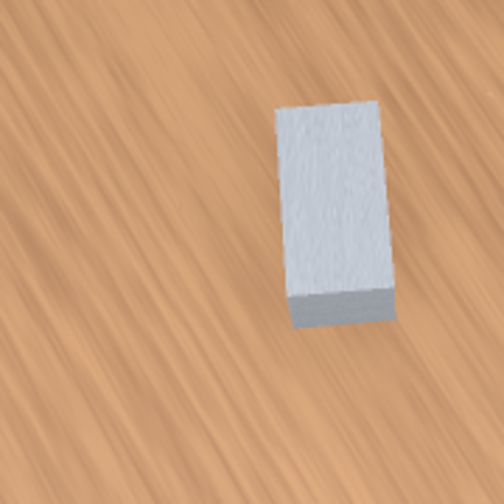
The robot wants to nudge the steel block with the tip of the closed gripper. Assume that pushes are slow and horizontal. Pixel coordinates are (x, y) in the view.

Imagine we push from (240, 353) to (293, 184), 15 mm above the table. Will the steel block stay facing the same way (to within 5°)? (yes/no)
no
